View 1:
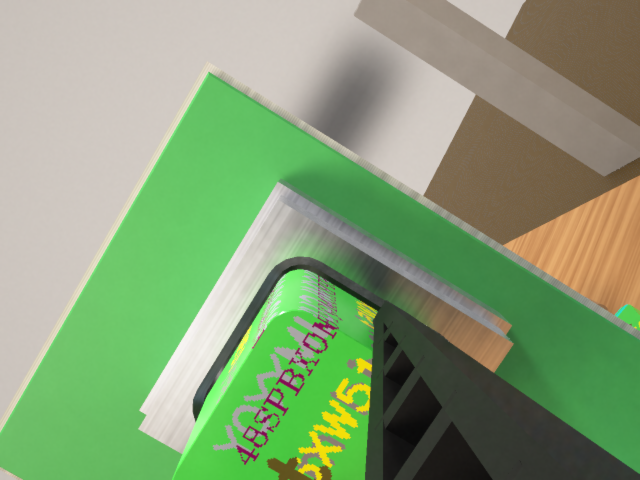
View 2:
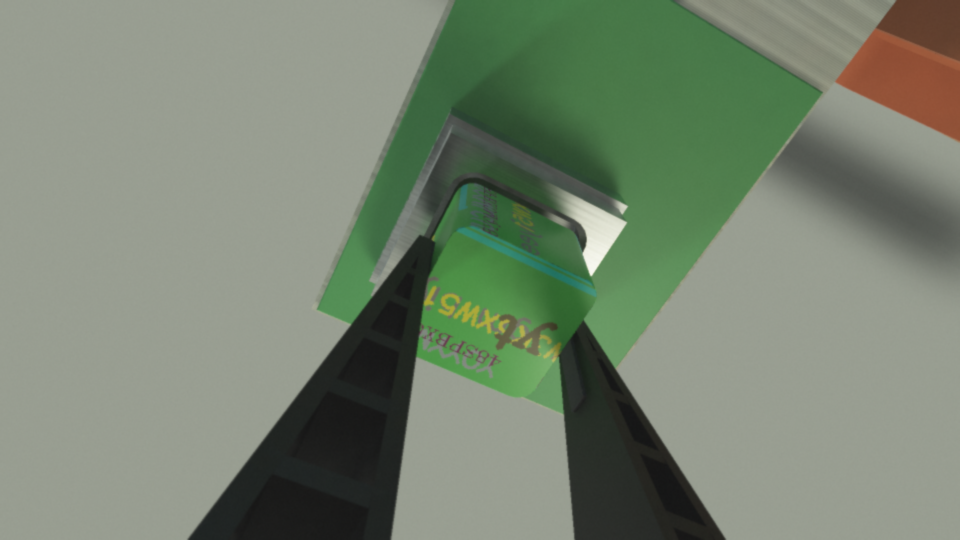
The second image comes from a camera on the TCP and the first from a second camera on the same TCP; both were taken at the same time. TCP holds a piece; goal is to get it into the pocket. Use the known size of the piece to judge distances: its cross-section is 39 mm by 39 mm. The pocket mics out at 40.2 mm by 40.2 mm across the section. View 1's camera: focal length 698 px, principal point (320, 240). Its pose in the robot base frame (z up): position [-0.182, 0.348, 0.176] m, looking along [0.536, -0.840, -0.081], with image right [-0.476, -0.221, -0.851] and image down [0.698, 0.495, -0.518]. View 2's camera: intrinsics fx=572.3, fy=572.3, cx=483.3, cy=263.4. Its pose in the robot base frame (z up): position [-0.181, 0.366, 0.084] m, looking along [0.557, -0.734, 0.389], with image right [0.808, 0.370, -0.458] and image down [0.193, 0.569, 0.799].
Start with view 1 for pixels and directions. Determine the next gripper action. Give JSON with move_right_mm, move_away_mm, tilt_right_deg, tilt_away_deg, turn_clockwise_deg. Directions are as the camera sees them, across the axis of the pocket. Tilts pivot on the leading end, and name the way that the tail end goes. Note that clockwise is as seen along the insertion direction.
{"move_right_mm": 0.1, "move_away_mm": 0.2, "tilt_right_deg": 0, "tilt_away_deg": 0, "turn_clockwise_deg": 0}
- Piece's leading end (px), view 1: (323, 387)
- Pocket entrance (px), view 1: (324, 386)
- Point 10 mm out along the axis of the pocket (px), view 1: (324, 405)
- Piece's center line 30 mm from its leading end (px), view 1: (325, 454)
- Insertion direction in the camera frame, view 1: [0.00, -0.15, 0.99]
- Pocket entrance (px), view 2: (494, 260)
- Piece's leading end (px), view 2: (493, 262)
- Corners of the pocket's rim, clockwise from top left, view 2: (464, 172), (587, 233), (521, 337), (405, 285)
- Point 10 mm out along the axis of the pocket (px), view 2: (495, 275)
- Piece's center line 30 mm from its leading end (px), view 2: (495, 314)
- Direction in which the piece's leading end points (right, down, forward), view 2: [0.01, -0.43, 0.90]
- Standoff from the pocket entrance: 1.2 mm
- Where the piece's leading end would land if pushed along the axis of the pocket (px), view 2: (493, 260)
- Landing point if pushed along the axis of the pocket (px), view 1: (323, 385)
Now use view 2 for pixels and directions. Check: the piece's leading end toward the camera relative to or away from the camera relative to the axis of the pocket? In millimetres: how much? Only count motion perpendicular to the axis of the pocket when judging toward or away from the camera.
Away, 0.1 mm
